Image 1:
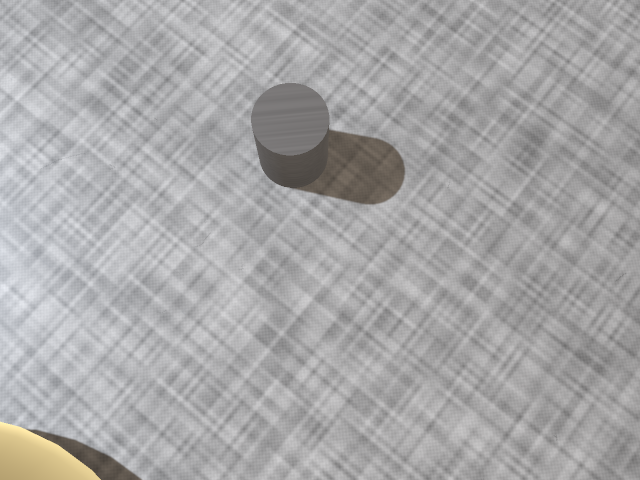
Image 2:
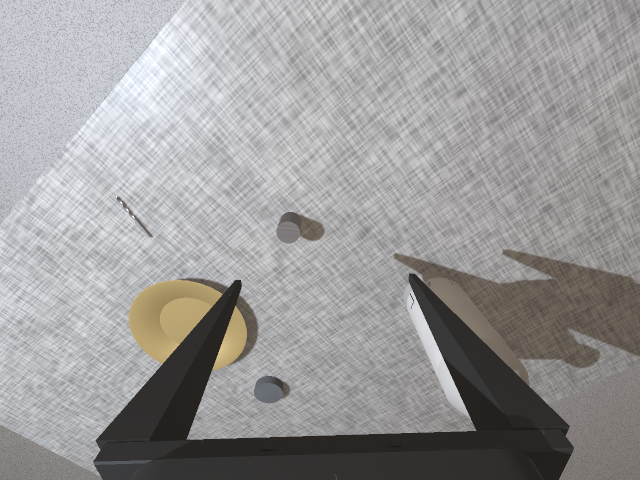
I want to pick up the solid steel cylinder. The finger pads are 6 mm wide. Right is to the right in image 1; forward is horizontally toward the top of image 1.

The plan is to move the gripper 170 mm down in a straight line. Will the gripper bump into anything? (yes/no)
yes
